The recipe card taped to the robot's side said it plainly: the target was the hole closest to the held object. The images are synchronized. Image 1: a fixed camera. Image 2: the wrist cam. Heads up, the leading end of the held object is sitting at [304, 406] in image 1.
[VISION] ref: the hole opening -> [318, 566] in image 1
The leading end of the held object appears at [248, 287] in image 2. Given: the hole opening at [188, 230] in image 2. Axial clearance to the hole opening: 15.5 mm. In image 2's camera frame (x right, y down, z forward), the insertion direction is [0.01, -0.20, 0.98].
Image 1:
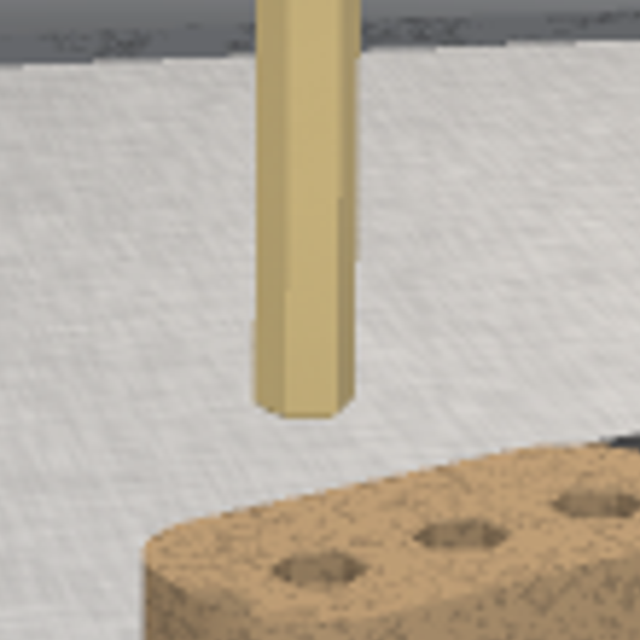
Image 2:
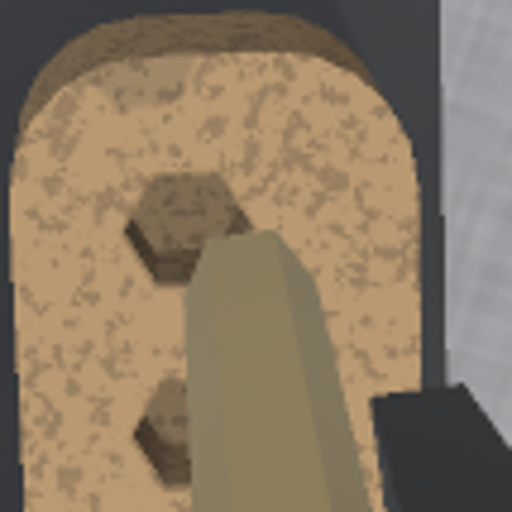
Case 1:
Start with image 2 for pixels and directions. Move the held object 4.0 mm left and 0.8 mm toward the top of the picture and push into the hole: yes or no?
No. Twist the held object 6° clockwise, as seen from its tail end. Then make that move, and slide it straight in.
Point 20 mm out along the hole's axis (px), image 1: [317, 376]
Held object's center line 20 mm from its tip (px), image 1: [306, 213]
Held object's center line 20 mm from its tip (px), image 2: [259, 362]
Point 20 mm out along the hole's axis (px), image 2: [197, 292]
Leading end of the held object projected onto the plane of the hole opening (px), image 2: [237, 239]
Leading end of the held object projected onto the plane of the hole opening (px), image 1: [304, 553]
